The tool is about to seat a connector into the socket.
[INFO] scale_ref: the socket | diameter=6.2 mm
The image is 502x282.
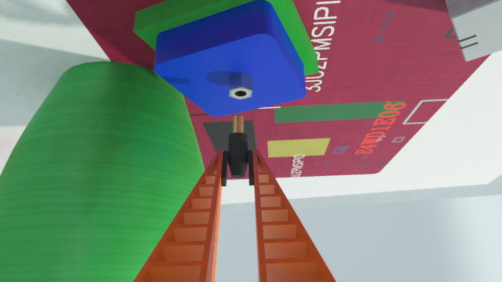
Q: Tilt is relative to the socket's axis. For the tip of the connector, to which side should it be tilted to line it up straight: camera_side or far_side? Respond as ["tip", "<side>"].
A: ["tip", "far_side"]

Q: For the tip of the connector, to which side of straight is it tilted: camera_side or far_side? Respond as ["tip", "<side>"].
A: ["tip", "camera_side"]

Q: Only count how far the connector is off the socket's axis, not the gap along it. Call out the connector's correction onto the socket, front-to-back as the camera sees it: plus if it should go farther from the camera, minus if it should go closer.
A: -5.8 mm

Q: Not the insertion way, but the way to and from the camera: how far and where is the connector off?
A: 5.8 mm too far from the camera

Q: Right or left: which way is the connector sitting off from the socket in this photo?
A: left
